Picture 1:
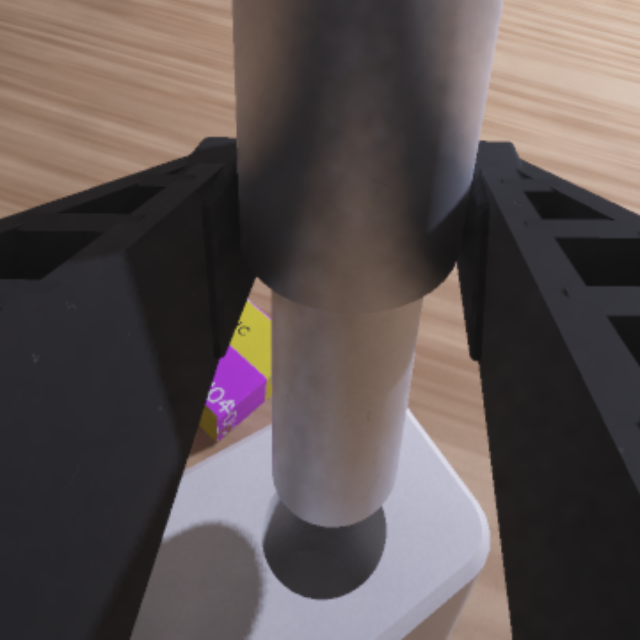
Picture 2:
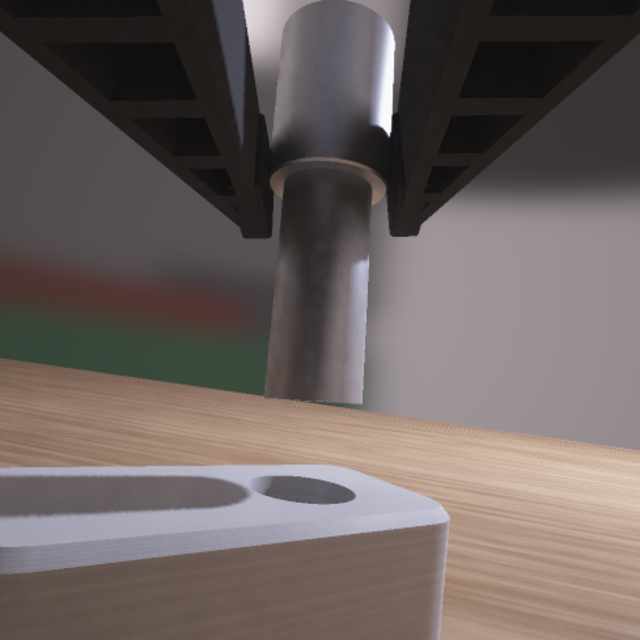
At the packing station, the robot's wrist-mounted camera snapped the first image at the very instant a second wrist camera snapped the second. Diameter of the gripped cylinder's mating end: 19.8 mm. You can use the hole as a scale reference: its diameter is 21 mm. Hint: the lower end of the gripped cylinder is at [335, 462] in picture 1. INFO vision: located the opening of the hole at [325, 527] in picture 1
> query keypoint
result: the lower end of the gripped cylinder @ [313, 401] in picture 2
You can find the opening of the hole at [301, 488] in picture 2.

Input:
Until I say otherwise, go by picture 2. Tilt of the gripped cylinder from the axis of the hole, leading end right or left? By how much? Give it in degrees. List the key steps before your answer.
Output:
Leading end at [313, 401]
50 mm back along its center line: [329, 174]
If it were straight, that would be at [344, 169]
The difference has a component of 14.6 px left
At about 4.5 px/mm, that's 14.6 / 4.5 = 3.2 mm
Its tail end leans asin(3.2 / 50) = 4° that way, so its leading end points right
Final answer: right, 4 degrees
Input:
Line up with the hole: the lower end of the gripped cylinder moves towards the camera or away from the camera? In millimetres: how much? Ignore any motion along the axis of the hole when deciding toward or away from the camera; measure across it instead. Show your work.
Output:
Picture 2: leading end at [313, 401], hole at [301, 488]
Picture 1: leading end at [335, 462], hole at [325, 527]
Let g be the gap along the axis, d the offset away from picture 2's camera, and s the offset to the right in picture 2
s ≈ 0.0 mm
In picture 2 it looks 16.5 mm out along the axis: 0.98 g + 0.22 d = 16.5
In picture 1 it looks 8.8 mm out along the axis: 0.42 g + 0.9 d + 0.12 s = 8.8
Solving: g = 16.4 mm, d = 2.1 mm
Final answer: towards, 2.1 mm
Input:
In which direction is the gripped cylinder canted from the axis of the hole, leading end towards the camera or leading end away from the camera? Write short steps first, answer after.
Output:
If it were straight, the gripped cylinder would be seen about 87° from end-on
It's seen about 90° from end-on
Its tail end leans 90 - 87 = 3° away from the camera, so its leading end points towards the camera
Final answer: towards
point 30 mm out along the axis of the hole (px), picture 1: [345, 424]
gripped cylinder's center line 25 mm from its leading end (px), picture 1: [343, 352]
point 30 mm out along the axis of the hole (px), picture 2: [322, 334]
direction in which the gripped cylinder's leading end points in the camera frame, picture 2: [-0.06, 0.97, -0.22]
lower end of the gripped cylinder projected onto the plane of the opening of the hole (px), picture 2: [302, 486]
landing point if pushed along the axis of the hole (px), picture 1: [325, 514]
